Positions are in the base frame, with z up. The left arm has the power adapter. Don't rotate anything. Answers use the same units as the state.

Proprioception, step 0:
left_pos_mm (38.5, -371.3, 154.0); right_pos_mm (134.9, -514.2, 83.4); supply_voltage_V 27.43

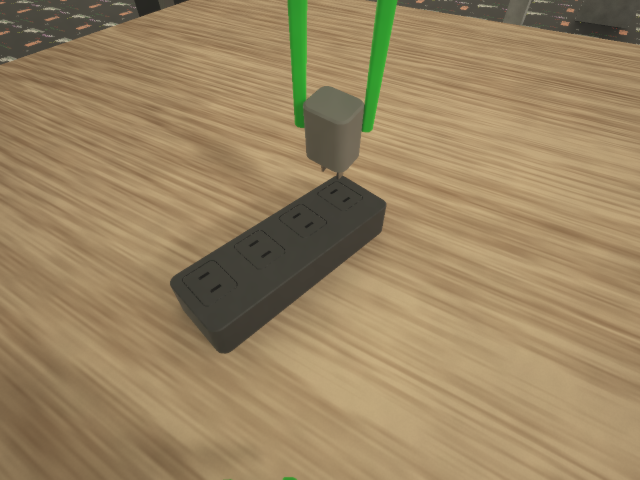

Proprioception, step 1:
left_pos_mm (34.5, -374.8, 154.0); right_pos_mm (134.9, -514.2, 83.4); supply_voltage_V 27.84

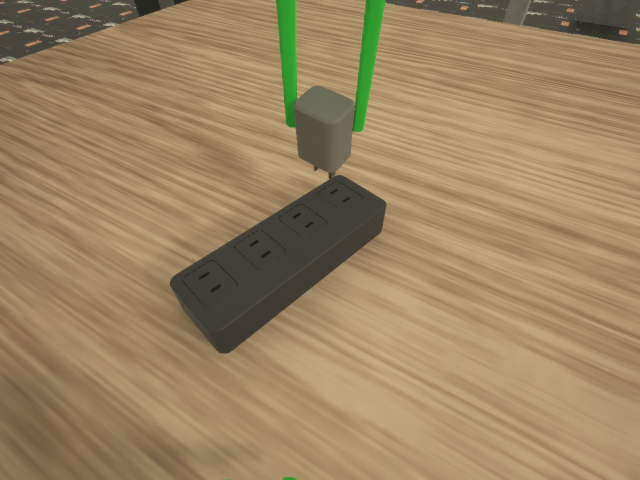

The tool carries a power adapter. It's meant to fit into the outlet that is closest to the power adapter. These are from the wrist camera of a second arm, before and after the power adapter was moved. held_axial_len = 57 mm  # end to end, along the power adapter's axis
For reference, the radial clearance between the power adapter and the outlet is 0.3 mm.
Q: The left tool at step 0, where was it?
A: (38.5, -371.3, 154.0)

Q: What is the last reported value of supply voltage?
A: 27.84 V
